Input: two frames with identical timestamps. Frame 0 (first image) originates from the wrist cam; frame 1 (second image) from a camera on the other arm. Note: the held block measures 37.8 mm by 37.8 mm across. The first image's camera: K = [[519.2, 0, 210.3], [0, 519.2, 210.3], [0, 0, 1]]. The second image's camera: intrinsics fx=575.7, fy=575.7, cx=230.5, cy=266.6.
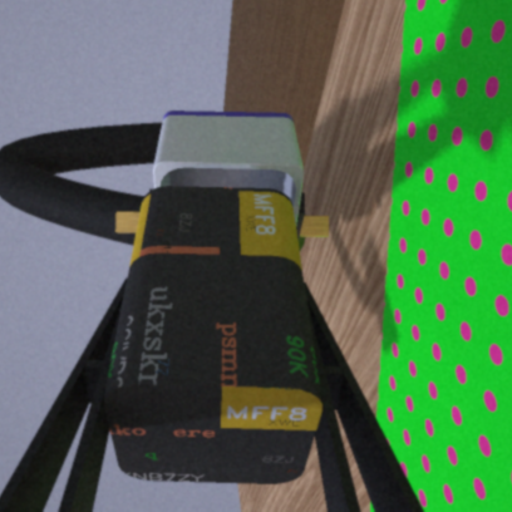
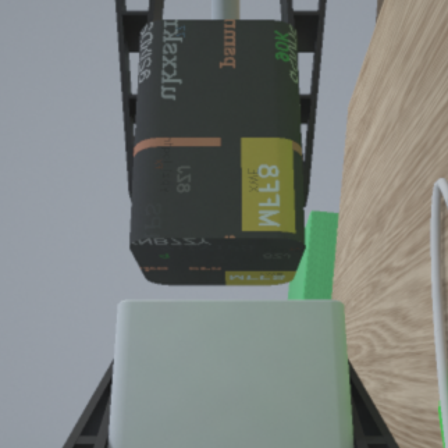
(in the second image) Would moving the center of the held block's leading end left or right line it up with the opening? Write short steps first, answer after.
Leading end at (218, 265), opening at (230, 326)
Gap along the axis ≈ 16.2 mm
Pushed straight in, it lands at (218, 333)
Its miss has a component of 12.8 px left
Scale that way ≈ 4.56 px/mm
Offset = 12.8 / 4.56 = 2.8 mm
Answer: right
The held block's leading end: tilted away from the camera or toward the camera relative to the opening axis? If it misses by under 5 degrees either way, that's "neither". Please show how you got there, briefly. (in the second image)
Leading end at (218, 265)
50 mm back along its center line: (219, 80)
If it were straight, that would be at (220, 86)
The difference has a component of 6.3 px toward the camera
At about 2.44 px/mm, that's 6.3 / 2.44 = 2.6 mm
Its rear end leans asin(2.6 / 50) = 3° that way, so its leading end points away from the camera
Answer: neither
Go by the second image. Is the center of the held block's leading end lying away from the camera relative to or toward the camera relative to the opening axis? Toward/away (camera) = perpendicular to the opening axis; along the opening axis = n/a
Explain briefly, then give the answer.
The second image: leading end at (218, 265), opening at (230, 326)
The first image: leading end at (216, 243), opening at (226, 223)
Let g be the gap along the axis, d the offset away from the second image's camera, and s the offset to the right in the second image
s ≈ -2.8 mm
In the second image it looks 14.3 mm out along the axis: 0.97 g - 0.24 d = 14.3
In the first image it looks 5.3 mm out along the axis: 0.63 g - 0.78 d + 0.01 s = 5.3
Solving: g = 16.3 mm, d = 6.3 mm
Answer: away
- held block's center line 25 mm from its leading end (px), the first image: (214, 319)
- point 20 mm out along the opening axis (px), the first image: (226, 270)
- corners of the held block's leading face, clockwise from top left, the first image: (139, 185), (296, 188), (280, 291), (150, 288)
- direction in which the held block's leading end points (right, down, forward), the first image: [0.02, -0.65, 0.76]
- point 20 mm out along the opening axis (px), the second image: (230, 240)
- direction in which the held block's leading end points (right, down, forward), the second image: [0.00, 0.96, -0.29]
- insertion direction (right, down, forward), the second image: [0.00, 0.94, -0.34]
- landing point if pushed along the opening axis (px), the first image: (217, 206)
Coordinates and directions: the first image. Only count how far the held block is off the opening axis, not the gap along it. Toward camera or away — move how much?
6.3 mm away from the camera.
